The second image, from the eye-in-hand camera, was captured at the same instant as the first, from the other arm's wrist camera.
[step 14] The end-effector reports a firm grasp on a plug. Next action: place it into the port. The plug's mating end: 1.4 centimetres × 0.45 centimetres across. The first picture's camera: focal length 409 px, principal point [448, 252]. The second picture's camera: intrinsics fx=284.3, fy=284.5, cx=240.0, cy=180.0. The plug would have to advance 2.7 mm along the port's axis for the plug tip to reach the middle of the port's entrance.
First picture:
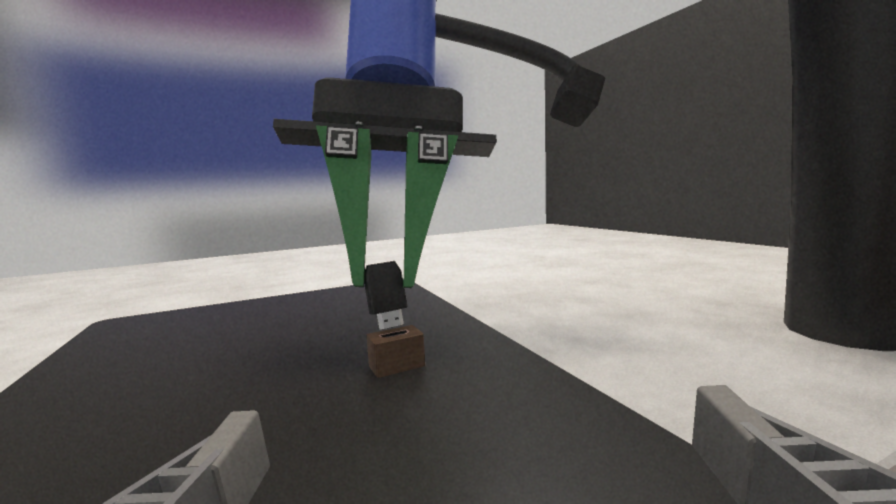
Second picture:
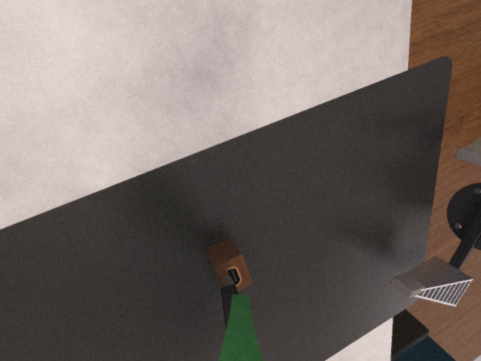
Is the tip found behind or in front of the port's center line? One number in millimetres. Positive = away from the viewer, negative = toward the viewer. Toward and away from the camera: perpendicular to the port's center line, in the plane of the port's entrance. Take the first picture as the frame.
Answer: 4
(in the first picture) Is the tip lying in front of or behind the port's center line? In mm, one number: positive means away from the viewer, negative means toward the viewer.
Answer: 4
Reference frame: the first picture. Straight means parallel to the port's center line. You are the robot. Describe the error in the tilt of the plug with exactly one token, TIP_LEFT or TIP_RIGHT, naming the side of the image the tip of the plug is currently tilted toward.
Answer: TIP_RIGHT
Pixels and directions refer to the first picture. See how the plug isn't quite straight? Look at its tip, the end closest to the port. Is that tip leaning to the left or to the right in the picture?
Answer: Right
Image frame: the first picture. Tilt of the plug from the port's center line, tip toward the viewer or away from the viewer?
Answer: toward
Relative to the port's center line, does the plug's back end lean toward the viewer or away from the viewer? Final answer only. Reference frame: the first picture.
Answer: away
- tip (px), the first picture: [391, 327]
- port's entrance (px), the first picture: [394, 334]
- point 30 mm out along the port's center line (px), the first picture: [390, 280]
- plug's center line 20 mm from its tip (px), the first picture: [385, 291]
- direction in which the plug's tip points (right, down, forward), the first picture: [0.18, 0.98, -0.05]
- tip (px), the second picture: [230, 283]
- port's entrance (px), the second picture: [234, 276]
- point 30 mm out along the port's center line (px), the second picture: [256, 316]
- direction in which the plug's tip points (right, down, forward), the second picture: [-0.16, -0.51, 0.84]
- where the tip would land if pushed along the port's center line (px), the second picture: [228, 279]
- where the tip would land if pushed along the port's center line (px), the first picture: [391, 331]
